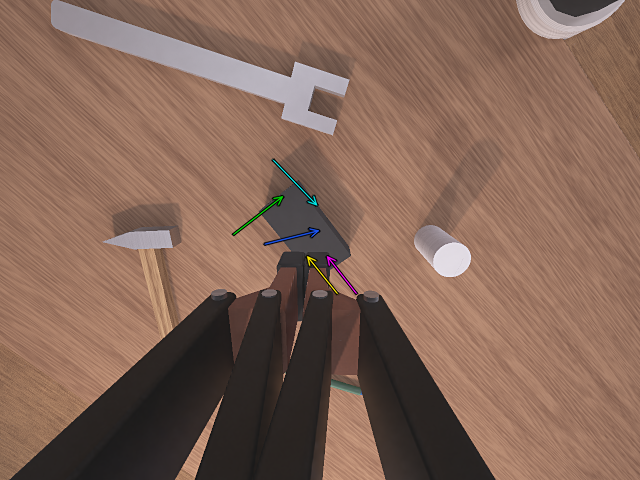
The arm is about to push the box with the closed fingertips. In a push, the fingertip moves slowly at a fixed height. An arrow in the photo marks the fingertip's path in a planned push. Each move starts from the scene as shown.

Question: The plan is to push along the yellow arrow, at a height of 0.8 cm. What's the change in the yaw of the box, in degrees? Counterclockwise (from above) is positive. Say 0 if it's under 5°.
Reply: -19

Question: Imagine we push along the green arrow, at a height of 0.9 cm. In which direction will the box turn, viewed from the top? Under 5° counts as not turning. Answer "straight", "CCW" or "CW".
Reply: CW

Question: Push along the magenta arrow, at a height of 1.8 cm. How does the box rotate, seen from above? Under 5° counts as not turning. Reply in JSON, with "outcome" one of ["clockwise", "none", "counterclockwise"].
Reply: {"outcome": "none"}
